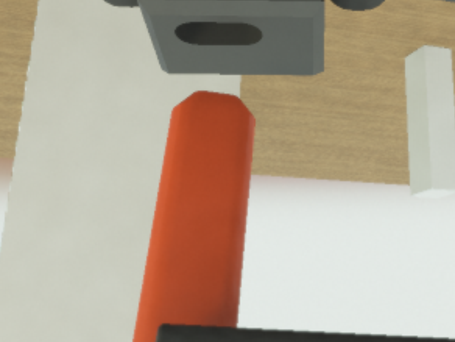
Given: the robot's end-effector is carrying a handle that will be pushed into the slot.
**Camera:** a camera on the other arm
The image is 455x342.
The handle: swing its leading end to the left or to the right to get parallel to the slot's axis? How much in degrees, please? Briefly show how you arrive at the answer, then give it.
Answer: Leading end at [216, 98]
30 mm back along its center line: [196, 252]
If it were straight, that would be at [201, 260]
The difference has a component of 5.2 px to the left
At about 6.12 px/mm, that's 5.2 / 6.12 = 0.8 mm
Its tail end leans asin(0.8 / 30) = 2° that way, so its leading end points to the right
Final answer: left, 2°
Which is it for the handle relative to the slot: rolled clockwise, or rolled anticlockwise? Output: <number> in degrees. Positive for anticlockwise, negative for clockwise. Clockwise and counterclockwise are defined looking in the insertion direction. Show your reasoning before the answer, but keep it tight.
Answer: Across its leading end, its midline runs from [191, 95] to [240, 102]
Matched to the slot, that would run from [191, 98] to [241, 99]
So it's rolled about 13° clockwise
Final answer: -13
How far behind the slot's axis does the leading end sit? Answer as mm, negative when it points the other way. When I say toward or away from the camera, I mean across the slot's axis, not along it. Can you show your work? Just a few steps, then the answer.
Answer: Leading end at [216, 98], slot at [218, 34]
Gap along the axis ≈ 10.9 mm
Pushed straight in, it lands at [220, 48]
Its miss has a component of 14.5 px away from the viewer
Scale that way ≈ 2.59 px/mm
Offset = 14.5 / 2.59 = 5.6 mm
Final answer: 5.6
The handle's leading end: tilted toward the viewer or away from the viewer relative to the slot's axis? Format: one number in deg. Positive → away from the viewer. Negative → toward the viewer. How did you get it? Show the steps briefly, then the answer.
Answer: If it were straight, the handle would be seen about 64° from end-on
It's seen about 57° from end-on
Its tail end leans 64 - 57 = 7° toward the viewer, so its leading end points away from the viewer
Final answer: 7
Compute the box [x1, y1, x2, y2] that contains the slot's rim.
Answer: [174, 22, 262, 45]
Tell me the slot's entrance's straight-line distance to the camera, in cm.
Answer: 15.0 cm
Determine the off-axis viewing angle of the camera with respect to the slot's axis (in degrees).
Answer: 60°
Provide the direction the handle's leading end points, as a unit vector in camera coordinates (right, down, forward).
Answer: [-0.01, -0.77, 0.64]
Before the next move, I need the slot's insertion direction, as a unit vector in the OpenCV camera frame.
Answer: [-0.01, -0.84, 0.54]
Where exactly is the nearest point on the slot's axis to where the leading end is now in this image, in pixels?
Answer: [213, 85]
